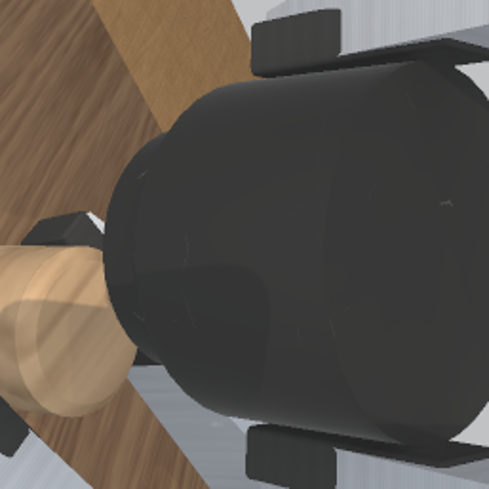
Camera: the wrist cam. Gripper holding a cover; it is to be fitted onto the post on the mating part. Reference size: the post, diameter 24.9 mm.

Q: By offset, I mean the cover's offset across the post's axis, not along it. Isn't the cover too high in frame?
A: Yes
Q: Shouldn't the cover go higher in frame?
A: No
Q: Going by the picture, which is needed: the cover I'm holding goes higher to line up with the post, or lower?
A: lower
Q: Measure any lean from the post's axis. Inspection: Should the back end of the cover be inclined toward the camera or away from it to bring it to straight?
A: The back end should be inclined 5° away from the camera.
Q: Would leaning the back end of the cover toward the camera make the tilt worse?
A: Yes
